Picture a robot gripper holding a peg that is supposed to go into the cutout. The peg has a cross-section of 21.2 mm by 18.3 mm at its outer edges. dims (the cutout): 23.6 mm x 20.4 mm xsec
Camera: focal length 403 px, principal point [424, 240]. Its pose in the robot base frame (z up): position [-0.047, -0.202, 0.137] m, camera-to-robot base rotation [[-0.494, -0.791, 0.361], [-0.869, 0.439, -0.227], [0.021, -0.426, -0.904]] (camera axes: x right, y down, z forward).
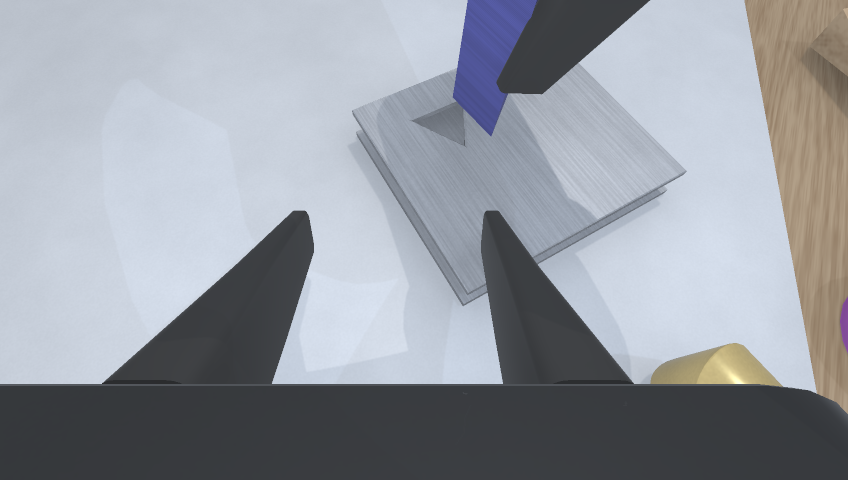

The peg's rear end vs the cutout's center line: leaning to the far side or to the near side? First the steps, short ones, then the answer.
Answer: If it were straight, the peg would be seen about 44° from end-on
It's seen about 39° from end-on
Its rear end leans 44 - 39 = 5° to the near side, so its bottom points to the far side
Answer: Near side

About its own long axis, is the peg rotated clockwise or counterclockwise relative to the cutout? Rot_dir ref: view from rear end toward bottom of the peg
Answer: Clockwise

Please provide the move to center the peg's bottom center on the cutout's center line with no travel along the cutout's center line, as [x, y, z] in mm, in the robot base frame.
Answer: [9.3, 9.5, 0.0]

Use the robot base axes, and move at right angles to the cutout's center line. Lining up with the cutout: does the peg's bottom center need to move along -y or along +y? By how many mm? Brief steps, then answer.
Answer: Move right ≈ -13.2 mm, along [-0.63, -0.78, 0.00]
Move to the far side ≈ 1.3 mm, along [0.78, -0.63, 0.00]
y: -13.2 × -0.78 + 1.3 × -0.63 = 9.5 mm
Answer: +y, 9.5 mm

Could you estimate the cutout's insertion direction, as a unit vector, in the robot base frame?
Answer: [0.00, 0.00, -1.00]

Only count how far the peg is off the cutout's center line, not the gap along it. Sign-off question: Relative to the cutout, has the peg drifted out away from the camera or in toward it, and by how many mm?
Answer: In toward the camera, 1.3 mm

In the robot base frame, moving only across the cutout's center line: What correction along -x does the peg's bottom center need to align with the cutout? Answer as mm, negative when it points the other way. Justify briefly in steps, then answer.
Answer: Move right ≈ -13.2 mm, along [-0.63, -0.78, 0.00]
Move to the far side ≈ 1.3 mm, along [0.78, -0.63, 0.00]
x: -13.2 × -0.63 + 1.3 × 0.78 = 9.3 mm
Answer: -9.3

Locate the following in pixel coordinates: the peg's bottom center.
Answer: [484, 108]

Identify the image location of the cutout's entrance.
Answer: [446, 119]

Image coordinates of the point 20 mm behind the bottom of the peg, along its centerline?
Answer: [495, 67]

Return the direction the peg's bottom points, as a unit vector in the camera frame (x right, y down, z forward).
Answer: [-0.04, 0.34, 0.94]

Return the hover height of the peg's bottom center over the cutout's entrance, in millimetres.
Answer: 10.0 mm

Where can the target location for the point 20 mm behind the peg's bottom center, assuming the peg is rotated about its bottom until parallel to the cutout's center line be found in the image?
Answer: [494, 62]

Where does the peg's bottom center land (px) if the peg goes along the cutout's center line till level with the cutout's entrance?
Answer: [480, 127]
